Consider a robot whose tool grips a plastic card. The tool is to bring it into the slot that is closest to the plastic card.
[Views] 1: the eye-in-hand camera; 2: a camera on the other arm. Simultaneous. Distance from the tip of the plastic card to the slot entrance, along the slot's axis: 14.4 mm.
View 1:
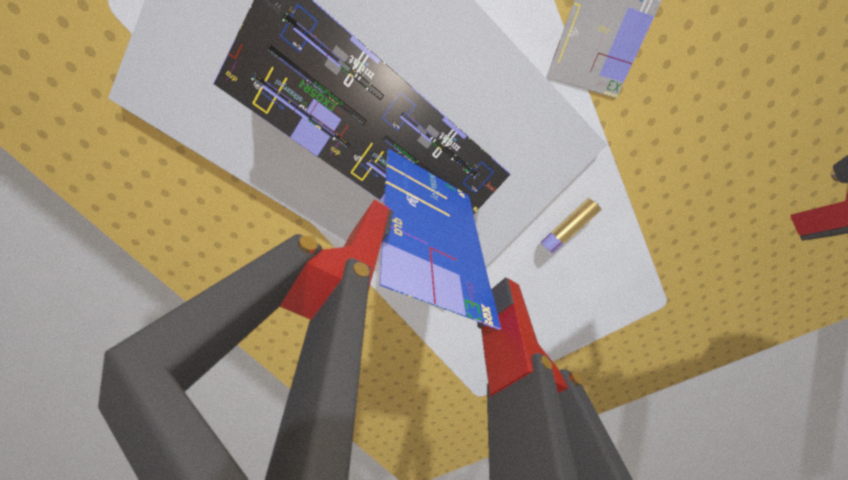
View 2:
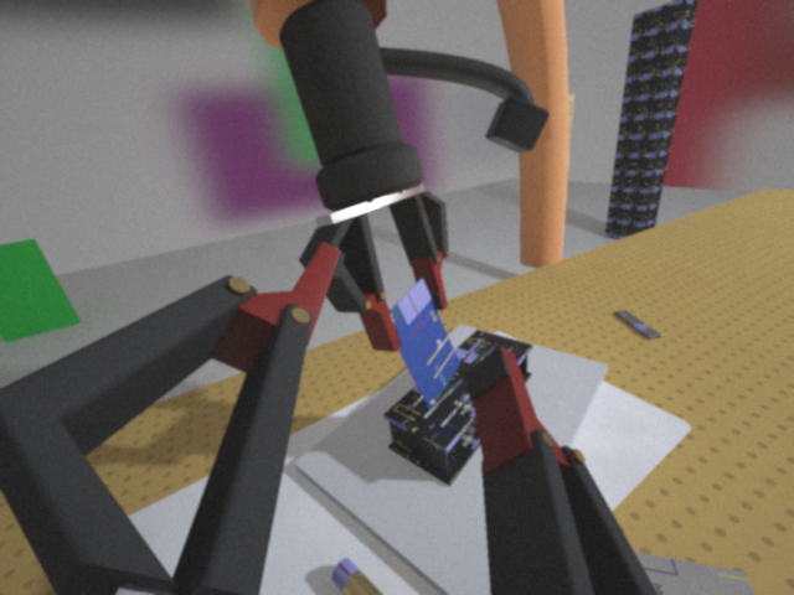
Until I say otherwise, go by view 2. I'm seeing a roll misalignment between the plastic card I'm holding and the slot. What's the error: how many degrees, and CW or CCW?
4.6° CCW
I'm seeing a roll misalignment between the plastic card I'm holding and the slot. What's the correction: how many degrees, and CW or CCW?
4.6° CW
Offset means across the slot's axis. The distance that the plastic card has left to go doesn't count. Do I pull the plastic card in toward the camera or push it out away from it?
Push it out away from the camera, 3 mm.
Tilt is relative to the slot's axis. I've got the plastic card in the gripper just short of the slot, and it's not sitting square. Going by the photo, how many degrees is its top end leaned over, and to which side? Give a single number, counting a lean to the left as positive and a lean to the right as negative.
17.5°
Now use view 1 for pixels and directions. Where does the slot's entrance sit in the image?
(423, 168)
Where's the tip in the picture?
(430, 174)
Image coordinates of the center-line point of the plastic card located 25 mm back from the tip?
(434, 202)
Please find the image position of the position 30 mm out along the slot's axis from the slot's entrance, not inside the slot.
(428, 184)
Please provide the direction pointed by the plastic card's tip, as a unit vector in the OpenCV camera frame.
[-0.05, -0.70, 0.71]
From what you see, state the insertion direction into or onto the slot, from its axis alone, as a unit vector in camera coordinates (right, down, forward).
[-0.08, -0.46, 0.88]
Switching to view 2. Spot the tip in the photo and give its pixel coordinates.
(446, 385)
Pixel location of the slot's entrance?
(445, 397)
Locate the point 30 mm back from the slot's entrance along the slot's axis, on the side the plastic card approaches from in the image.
(443, 368)
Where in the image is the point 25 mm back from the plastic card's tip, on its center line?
(434, 361)
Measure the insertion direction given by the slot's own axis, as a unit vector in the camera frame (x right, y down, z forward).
[0.12, 0.90, 0.42]
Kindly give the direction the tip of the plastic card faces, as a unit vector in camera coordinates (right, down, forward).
[0.41, 0.84, 0.35]
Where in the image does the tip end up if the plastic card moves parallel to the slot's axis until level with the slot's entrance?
(447, 399)
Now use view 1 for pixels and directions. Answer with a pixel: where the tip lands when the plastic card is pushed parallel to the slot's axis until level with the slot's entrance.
(428, 167)
